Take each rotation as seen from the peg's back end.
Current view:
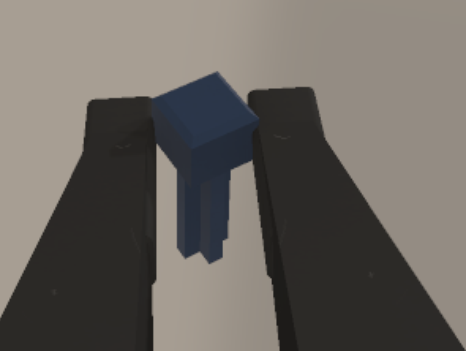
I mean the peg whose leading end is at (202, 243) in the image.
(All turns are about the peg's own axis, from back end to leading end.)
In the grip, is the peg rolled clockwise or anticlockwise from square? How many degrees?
Anticlockwise, 29°
